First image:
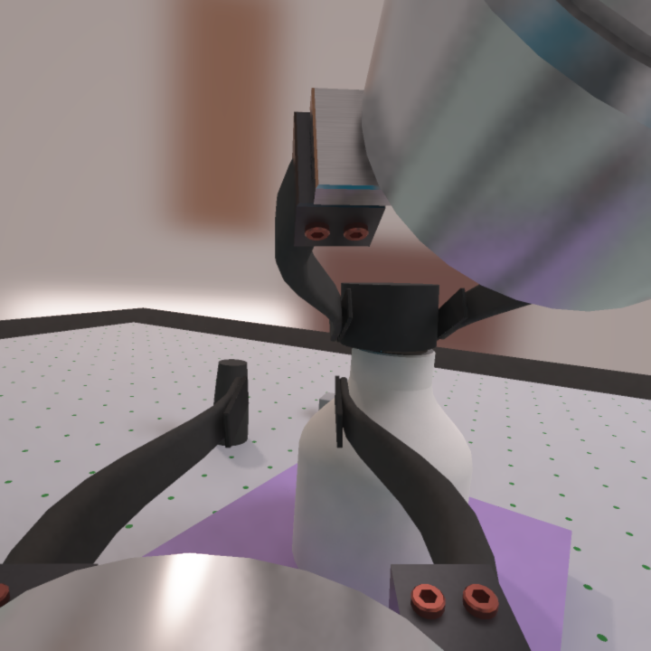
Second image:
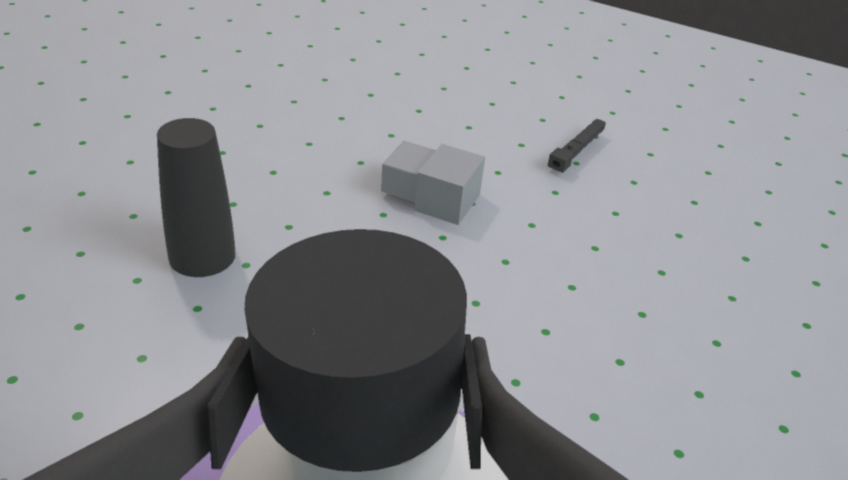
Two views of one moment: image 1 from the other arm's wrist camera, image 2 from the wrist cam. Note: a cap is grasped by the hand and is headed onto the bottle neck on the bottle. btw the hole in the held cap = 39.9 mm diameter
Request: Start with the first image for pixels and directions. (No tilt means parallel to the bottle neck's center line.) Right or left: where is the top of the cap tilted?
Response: left
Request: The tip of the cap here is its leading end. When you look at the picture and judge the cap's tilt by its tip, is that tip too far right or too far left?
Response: The tip is too far right.
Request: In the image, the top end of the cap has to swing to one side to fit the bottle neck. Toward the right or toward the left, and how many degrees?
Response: Toward the right, 3°
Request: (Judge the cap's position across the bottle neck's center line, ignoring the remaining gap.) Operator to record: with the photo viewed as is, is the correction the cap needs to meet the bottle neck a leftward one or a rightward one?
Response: Rightward
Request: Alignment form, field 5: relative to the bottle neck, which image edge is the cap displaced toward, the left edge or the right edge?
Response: Left edge
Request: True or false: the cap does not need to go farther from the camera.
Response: False
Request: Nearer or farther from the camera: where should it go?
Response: farther
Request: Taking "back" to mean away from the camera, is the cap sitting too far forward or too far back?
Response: too far forward
